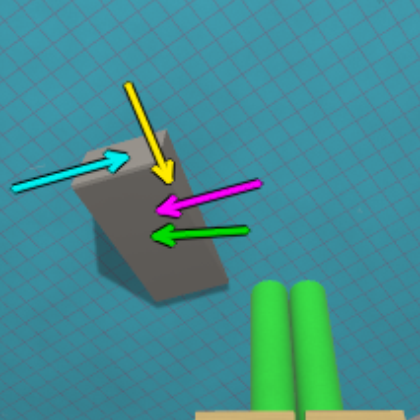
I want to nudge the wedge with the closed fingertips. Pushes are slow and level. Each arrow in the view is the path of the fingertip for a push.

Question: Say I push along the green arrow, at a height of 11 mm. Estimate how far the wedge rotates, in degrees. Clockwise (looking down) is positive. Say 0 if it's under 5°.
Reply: 37
